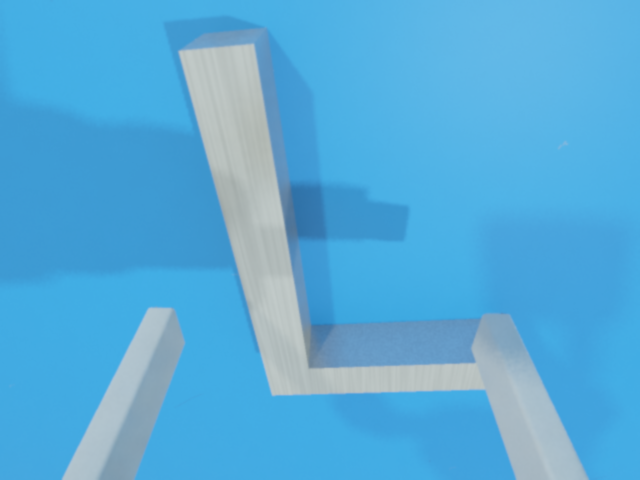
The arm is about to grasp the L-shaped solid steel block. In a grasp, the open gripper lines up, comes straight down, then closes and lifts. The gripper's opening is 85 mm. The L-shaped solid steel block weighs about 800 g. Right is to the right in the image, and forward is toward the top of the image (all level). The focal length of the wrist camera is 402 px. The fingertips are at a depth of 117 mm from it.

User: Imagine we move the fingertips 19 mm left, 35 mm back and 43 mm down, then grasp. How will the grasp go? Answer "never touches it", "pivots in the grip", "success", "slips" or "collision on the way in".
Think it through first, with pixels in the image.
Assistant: Open fingertips: (185, 302) and (382, 305)
Their height above the table: 6 mm
Way in: clear.
The fingers overlap it by 18 mm from their tips.
Width at the pads: 19 mm
Once gripped, the pads press on it about 5° from head-on.
Weight: about 800 g
Center of mass: (327, 296), 22 mm horizontally from the middle of where it's gripped
The pads can hold that.
Answer: success
